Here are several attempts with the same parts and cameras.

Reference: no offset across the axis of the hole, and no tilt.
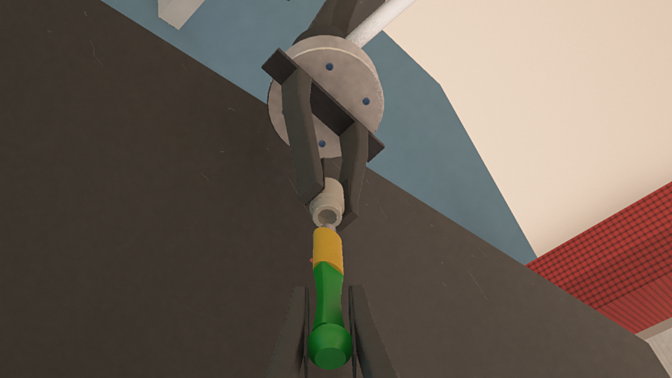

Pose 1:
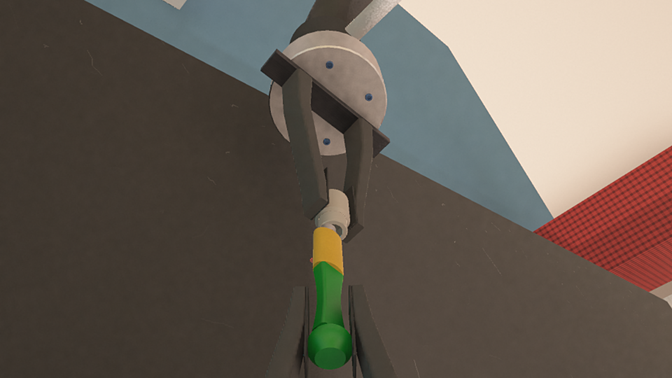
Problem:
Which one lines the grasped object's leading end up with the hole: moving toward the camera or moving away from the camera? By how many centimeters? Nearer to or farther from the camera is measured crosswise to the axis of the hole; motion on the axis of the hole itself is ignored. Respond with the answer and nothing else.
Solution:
away, 0.6 cm
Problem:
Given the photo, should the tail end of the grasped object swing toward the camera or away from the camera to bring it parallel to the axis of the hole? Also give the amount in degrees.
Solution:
away, 3 deg
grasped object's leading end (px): (327, 230)
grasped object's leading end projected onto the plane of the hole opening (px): (327, 221)
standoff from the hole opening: 0.7 cm

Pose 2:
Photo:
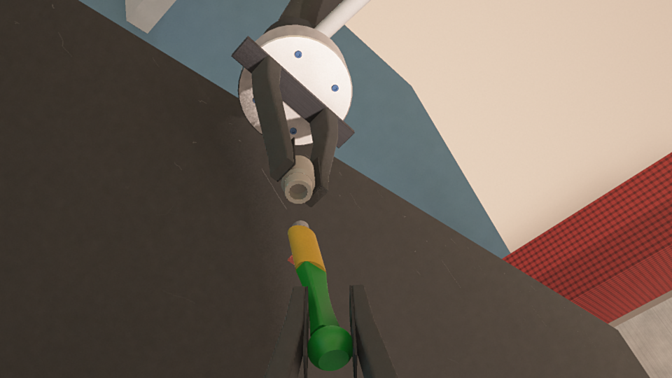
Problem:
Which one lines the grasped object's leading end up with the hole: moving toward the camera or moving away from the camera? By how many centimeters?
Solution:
toward, 0.3 cm
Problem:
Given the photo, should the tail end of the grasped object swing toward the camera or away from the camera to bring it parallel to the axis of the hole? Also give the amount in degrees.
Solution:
toward, 3 deg
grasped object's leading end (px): (299, 227)
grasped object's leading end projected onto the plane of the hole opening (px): (298, 198)
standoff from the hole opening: 2.4 cm
